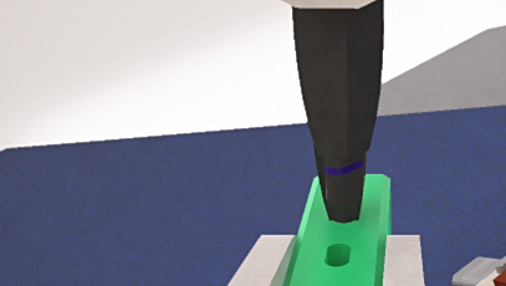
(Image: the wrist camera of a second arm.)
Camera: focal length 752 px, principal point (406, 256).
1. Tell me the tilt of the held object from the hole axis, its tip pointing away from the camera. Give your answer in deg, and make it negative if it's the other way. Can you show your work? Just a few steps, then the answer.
If it were straight, the held object would be seen about 67° from end-on
It's seen about 72° from end-on
Its rear end leans 72 - 67 = 5° farther from the camera, so its tip points closer to the camera
Answer: -5

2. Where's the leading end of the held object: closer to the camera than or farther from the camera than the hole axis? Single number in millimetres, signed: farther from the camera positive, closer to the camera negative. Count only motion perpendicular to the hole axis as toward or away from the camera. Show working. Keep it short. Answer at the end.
Tip at (345, 197), hole at (338, 254)
Gap along the axis ≈ 8.7 mm
Pushed straight in, it lands at (347, 256)
Its miss has a component of 1.6 px closer to the camera
Scale that way ≈ 3.37 px/mm
Offset = 1.6 / 3.37 = 0.5 mm
Answer: -0.5

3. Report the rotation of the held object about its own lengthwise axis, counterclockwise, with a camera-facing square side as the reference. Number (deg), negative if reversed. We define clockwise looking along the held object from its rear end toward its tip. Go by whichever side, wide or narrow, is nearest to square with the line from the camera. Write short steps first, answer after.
Across its tip, its midline runs from (335, 195) to (354, 199)
Square to the camera, that would run from (333, 197) to (356, 197)
So it's rolled about 33° clockwise
Answer: -33

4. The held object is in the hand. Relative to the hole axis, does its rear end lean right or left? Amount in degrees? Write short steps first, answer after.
Tip at (345, 197)
20 mm back along its center line: (340, 39)
If it were straight, that would be at (338, 42)
The difference has a component of 1.6 px right
At about 8.37 px/mm, that's 1.6 / 8.37 = 0.2 mm
Its rear end leans asin(0.2 / 20) = 1° that way, so its tip points left
Answer: 1° right

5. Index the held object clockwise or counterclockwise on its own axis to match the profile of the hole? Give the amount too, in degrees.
28° counterclockwise

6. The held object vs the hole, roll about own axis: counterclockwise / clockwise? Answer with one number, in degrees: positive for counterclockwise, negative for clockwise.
-28
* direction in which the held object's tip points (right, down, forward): [0.00, 0.92, 0.39]
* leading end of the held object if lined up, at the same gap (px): (335, 196)
